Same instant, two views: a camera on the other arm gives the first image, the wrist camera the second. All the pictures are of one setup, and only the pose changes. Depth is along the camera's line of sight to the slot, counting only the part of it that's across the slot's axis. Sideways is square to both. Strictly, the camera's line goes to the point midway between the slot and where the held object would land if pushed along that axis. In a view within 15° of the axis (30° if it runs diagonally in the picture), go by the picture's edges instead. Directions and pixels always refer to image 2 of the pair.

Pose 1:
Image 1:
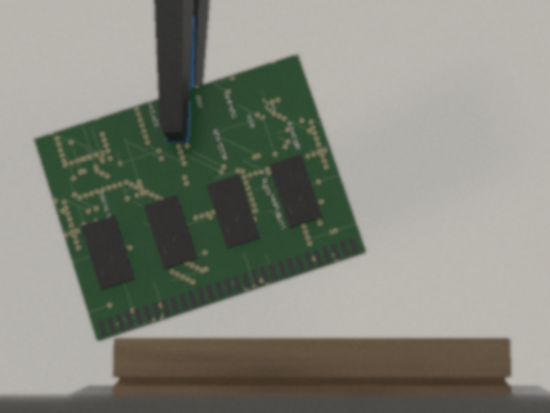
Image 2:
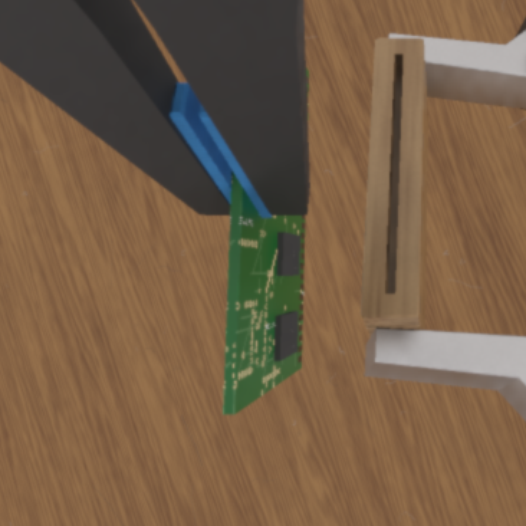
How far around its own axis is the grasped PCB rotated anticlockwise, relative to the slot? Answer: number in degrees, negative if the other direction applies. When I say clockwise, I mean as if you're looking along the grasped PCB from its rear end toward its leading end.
0

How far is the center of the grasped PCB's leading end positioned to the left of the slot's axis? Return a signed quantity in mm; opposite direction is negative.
+22.2

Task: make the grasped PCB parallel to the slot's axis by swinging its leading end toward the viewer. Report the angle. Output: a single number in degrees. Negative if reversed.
+18

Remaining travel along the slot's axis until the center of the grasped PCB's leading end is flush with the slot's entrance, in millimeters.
11.6 mm

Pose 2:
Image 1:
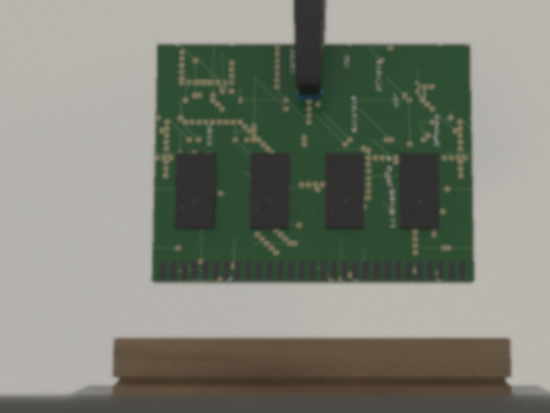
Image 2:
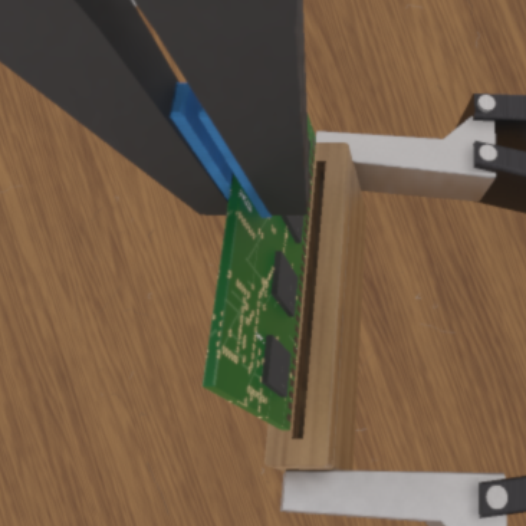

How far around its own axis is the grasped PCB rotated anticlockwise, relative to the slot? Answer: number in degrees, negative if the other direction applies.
0

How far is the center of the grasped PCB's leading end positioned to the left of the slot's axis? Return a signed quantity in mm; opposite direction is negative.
0.0

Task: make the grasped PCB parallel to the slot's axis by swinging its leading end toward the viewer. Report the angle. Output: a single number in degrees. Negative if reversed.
0

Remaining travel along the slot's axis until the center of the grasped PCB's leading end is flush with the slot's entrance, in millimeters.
11.1 mm

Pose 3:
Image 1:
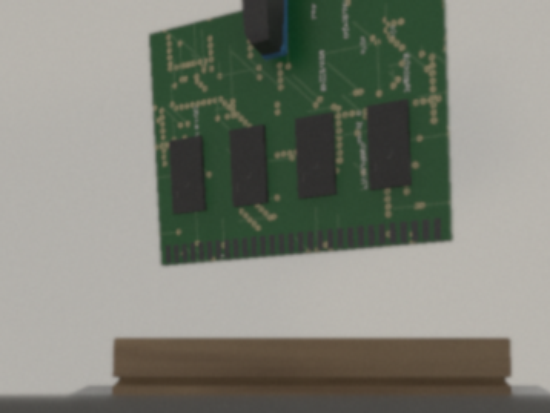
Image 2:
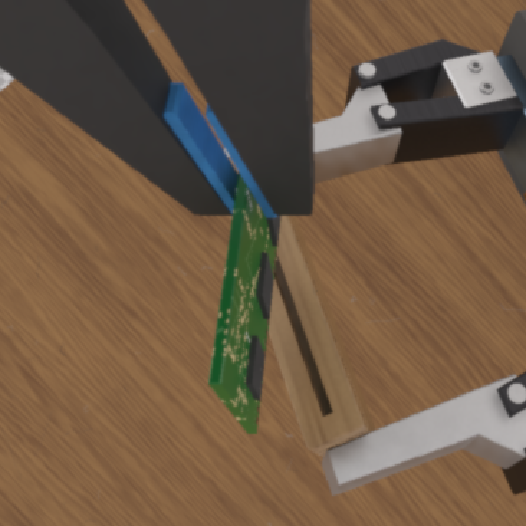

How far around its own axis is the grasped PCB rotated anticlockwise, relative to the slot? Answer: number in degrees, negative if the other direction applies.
-24

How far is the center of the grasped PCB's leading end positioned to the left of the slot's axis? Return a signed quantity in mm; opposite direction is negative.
-1.5

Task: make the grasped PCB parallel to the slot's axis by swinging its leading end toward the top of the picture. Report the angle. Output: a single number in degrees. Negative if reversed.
+1

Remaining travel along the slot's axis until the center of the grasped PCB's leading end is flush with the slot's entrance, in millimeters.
16.4 mm

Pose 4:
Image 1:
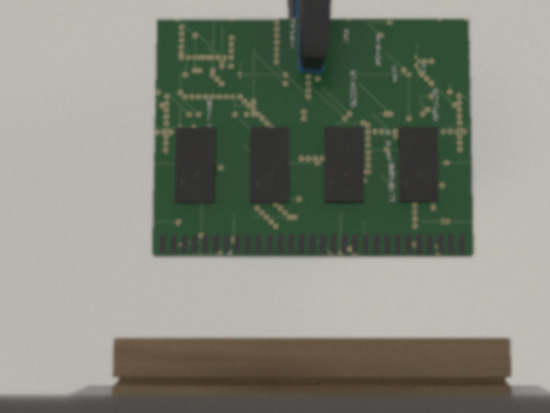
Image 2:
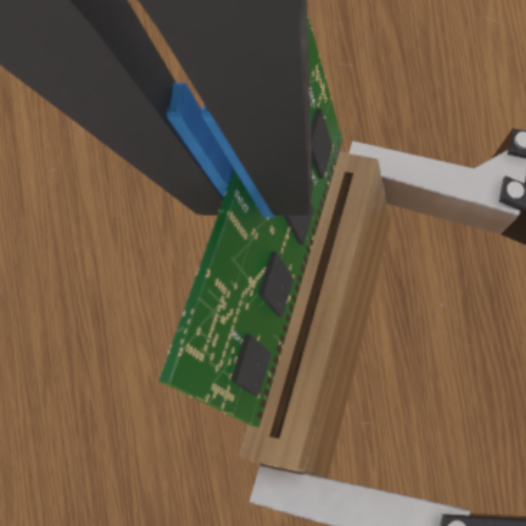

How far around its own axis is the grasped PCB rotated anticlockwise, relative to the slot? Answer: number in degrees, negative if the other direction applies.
0

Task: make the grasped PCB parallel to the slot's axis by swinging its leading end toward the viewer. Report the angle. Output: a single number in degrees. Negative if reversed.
0

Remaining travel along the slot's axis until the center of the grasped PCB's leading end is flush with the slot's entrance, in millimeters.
16.1 mm

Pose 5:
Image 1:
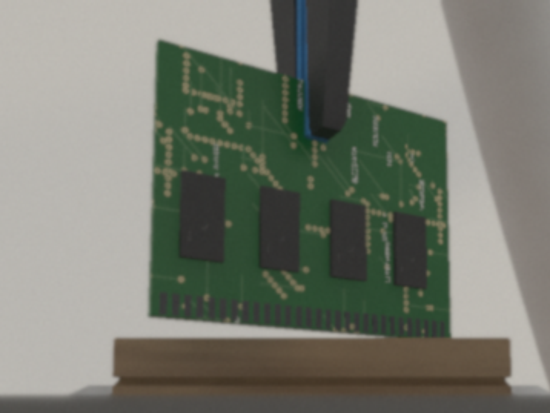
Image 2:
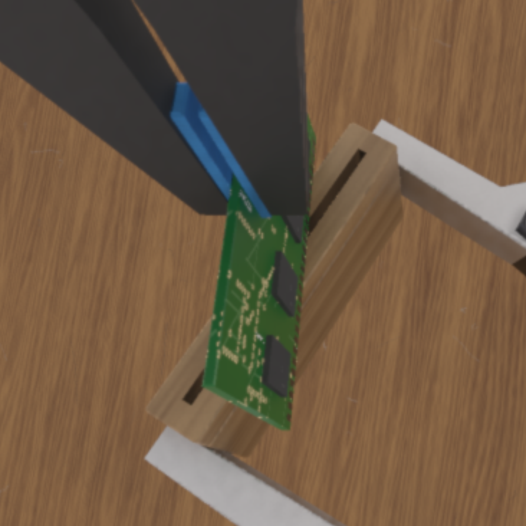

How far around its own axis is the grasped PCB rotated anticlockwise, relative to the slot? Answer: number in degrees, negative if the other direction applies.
+29

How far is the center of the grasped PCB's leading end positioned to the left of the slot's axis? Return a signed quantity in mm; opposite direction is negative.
-2.8

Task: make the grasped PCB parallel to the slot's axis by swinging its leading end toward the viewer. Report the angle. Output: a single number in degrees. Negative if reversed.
-1

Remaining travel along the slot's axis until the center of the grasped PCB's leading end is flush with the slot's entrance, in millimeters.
1.3 mm
